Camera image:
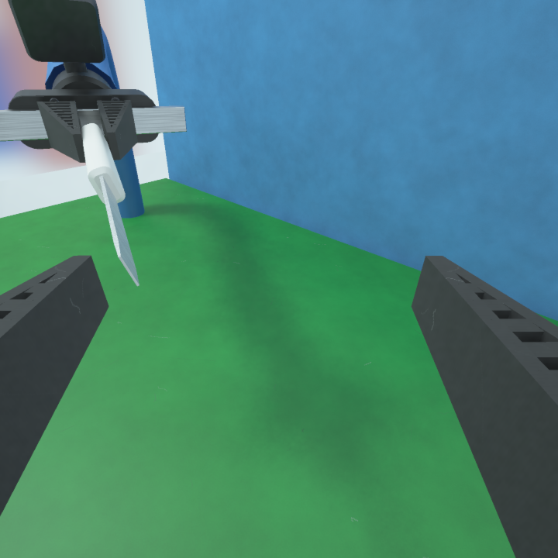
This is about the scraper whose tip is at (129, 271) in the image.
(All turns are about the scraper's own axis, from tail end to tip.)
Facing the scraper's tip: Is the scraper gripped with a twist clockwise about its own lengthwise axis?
No
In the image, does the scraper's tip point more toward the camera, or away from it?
Toward
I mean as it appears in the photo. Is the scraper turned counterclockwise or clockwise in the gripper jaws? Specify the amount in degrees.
16° counterclockwise
